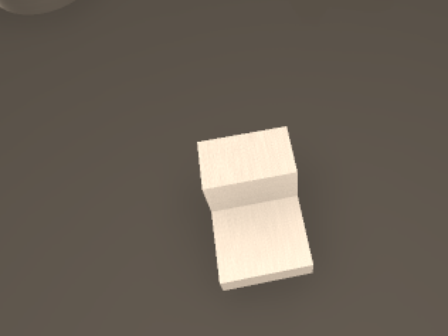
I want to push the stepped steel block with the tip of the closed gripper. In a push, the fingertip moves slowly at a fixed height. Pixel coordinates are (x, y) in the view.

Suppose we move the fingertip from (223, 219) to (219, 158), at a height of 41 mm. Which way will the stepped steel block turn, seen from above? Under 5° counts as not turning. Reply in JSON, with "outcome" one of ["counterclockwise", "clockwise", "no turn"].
{"outcome": "clockwise"}
